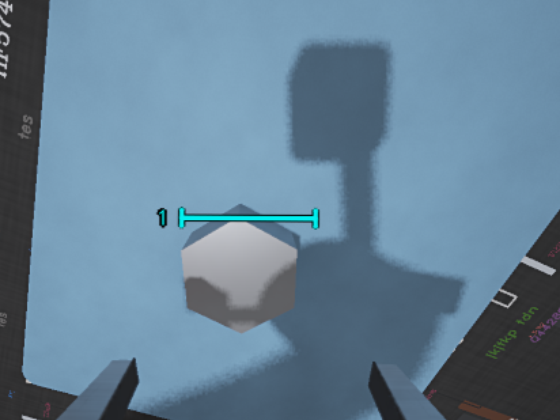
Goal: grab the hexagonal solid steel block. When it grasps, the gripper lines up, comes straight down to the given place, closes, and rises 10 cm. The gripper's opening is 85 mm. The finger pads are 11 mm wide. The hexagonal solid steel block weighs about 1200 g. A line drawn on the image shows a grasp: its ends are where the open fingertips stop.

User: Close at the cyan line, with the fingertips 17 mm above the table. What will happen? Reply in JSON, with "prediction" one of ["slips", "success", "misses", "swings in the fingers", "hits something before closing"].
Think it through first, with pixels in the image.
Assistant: Open fingertips: (181, 217) and (315, 218)
Way in: clear.
The fingers overlap it by 19 mm from their tips.
They meet a corner or a slope.
That's too steep for friction to hold.
Answer: {"prediction": "slips"}
